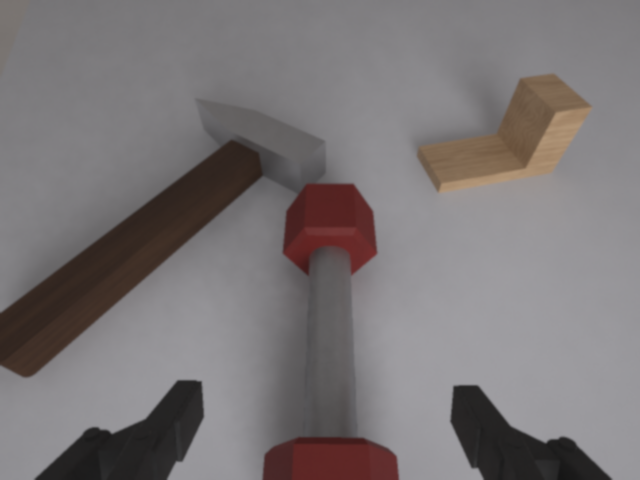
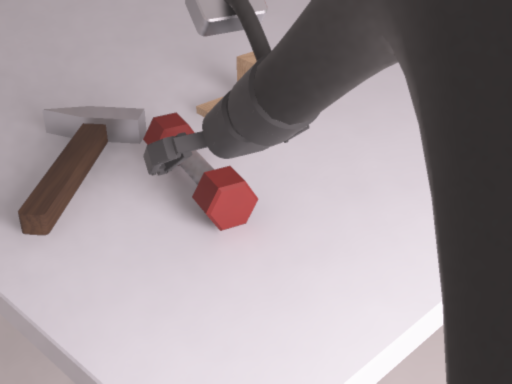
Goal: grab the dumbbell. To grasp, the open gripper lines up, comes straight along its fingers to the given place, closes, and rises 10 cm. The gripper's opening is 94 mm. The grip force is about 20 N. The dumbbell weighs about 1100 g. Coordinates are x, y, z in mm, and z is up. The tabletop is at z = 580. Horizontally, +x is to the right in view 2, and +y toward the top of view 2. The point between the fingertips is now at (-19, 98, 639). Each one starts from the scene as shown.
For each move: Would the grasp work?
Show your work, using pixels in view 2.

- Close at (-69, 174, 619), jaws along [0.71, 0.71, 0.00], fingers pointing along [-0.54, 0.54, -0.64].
Open fingertips: (132, 152) and (200, 124)
Their height above the table: 39 mm
Way in: clear.
The fingers overlap it by 10 mm from their tips.
They meet a corner or a slope.
That's too steep for friction to hold.
Answer: No

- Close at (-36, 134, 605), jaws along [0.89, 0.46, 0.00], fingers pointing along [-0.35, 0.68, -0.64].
Open fingertips: (154, 177) and (236, 157)
Their height above the table: 25 mm
Way in: clear.
The fingers overlap it by 27 mm from their tips.
Width at the pads: 23 mm
Once gripped, the pads press on it head-on.
Weight: about 1100 g
Center of mass: (196, 167)
The pads can hold that.
Answer: Yes

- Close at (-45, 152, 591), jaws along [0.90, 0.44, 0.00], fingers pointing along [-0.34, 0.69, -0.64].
Open fingertips: (148, 180) and (228, 160)
Their height above the table: 11 mm
Way in: clear.
The fingers overlap it by 49 mm from their tips.
Width at the pads: 24 mm
Once gripped, the pads press on it head-on.
Weight: about 1100 g
Center of mass: (196, 167)
The pads can hold that.
Answer: Yes
